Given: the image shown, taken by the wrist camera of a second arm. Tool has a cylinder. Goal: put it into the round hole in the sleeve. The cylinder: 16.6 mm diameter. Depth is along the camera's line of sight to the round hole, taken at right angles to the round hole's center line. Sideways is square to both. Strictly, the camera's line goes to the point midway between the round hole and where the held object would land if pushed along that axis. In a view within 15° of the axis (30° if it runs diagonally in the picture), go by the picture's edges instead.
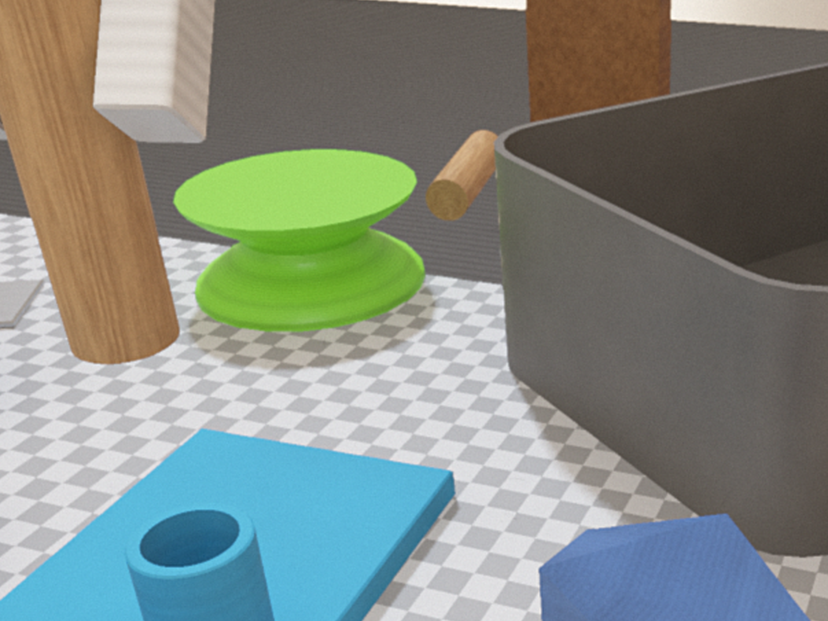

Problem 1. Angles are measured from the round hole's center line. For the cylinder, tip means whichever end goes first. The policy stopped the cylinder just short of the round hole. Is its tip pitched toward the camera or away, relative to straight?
Its tip is pitched away from the camera.

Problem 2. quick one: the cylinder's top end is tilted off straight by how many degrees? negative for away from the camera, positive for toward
+2°

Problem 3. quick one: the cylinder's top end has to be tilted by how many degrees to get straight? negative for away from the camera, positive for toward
-2°

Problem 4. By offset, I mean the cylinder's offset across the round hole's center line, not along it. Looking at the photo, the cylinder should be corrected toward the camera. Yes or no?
No

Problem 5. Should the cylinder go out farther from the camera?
Yes

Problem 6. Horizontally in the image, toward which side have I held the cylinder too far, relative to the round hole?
The left.
